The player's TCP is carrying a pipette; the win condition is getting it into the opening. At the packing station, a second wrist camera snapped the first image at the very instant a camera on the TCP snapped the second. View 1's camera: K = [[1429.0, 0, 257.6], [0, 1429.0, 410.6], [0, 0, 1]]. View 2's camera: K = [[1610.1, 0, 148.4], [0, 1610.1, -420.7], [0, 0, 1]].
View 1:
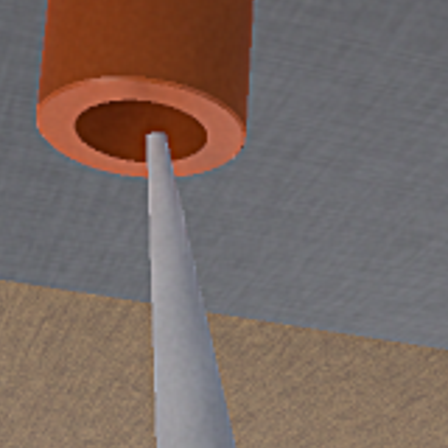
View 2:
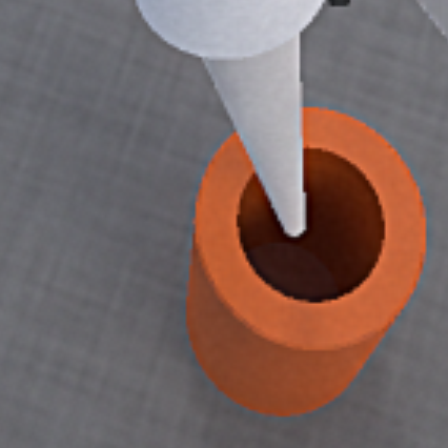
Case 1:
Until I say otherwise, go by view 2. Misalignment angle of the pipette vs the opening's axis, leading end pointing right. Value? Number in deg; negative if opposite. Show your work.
Leading end at (294, 225)
30 mm back along its center line: (259, 84)
If it were straight, that would be at (317, 153)
The difference has a component of 53.6 px left
At about 10.46 px/mm, that's 53.6 / 10.46 = 5.1 mm
Its rear end leans asin(5.1 / 30) = 10° that way, so its leading end points right
So: 10
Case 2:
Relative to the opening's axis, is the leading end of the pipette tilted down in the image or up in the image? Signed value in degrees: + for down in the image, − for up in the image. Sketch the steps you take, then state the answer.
Leading end at (294, 225)
30 mm back along its center line: (259, 84)
If it were straight, that would be at (317, 153)
The difference has a component of 72.4 px up in the image
At about 10.63 px/mm, that's 72.4 / 10.63 = 6.8 mm
Its rear end leans asin(6.8 / 30) = 13° that way, so its leading end points down in the image
So: 13
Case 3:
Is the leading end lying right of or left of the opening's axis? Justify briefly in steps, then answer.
Leading end at (294, 225), opening at (310, 223)
Gap along the axis ≈ 0.5 mm
Pushed straight in, it lands at (293, 226)
Its miss has a component of 17.2 px left
Scale that way ≈ 9.1 px/mm
Offset = 17.2 / 9.1 = 1.9 mm
So: Left
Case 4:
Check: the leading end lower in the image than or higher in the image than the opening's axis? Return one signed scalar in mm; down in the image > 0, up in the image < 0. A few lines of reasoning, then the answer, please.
Leading end at (294, 225), opening at (310, 223)
Gap along the axis ≈ 0.5 mm
Pushed straight in, it lands at (293, 226)
Its miss has a component of 3.8 px down in the image
Scale that way ≈ 9.59 px/mm
Offset = 3.8 / 9.59 = 0.4 mm
So: 0.4
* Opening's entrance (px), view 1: (141, 132)
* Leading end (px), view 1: (156, 135)
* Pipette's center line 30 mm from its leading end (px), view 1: (187, 380)
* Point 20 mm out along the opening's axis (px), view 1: (128, 286)
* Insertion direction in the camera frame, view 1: [0.05, -0.96, 0.28]
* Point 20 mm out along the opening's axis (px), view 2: (327, 176)
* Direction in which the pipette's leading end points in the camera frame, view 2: [0.17, 0.73, 0.67]
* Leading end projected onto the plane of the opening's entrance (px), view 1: (156, 131)
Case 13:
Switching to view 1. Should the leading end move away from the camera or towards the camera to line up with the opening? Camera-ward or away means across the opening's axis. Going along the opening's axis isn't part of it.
Away
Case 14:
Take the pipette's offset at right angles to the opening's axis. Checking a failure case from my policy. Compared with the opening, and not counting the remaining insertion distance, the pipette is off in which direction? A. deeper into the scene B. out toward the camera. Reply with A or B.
B
